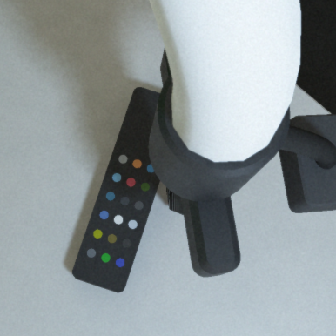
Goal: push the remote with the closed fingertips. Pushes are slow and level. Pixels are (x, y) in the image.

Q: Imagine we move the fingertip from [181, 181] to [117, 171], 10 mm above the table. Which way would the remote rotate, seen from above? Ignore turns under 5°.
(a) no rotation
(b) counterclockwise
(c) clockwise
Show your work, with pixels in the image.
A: In the image, it goes mostly left.
The center of mass is at [129, 188].
The push's line passes above the center of mass.
Pushing left, above the center of mass, turns it counterclockwise.
Answer: b
